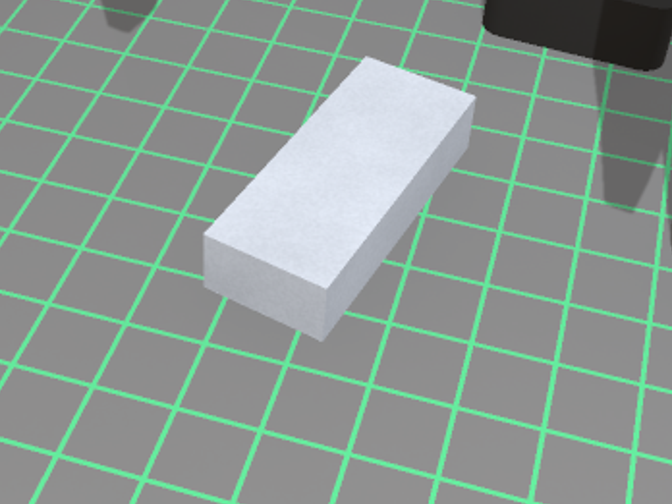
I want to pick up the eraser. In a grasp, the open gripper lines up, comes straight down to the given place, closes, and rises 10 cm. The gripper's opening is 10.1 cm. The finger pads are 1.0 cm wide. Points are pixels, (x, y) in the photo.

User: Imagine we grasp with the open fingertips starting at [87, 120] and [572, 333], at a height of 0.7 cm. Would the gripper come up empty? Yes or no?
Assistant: No
